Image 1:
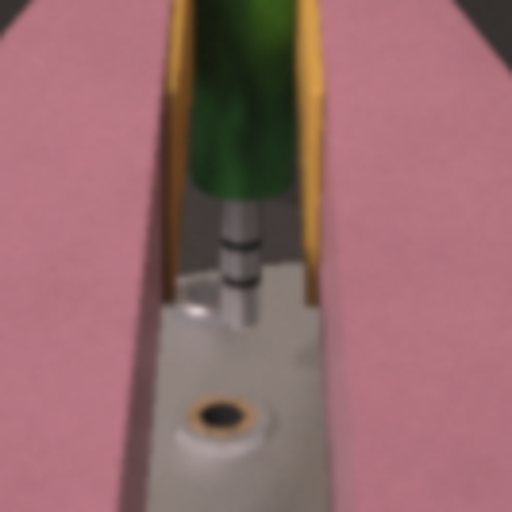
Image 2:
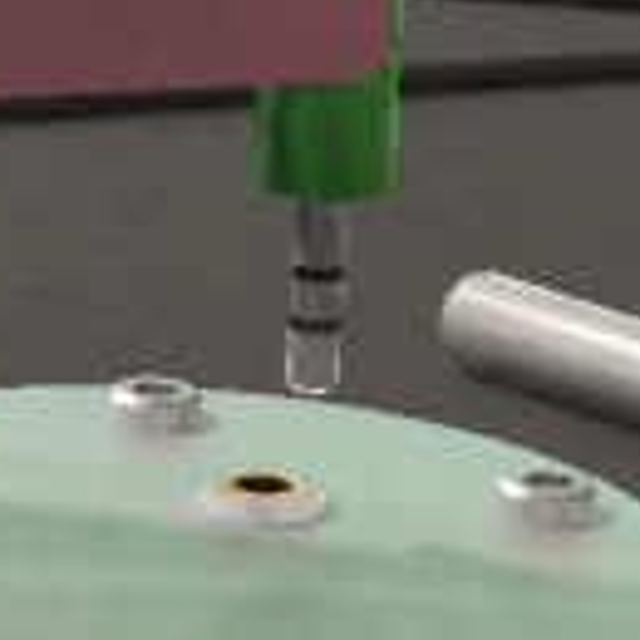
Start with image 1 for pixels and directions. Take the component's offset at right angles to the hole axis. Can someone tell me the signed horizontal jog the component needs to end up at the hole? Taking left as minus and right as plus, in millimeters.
-1.5 mm
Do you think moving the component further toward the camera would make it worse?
No
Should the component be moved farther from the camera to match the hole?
No
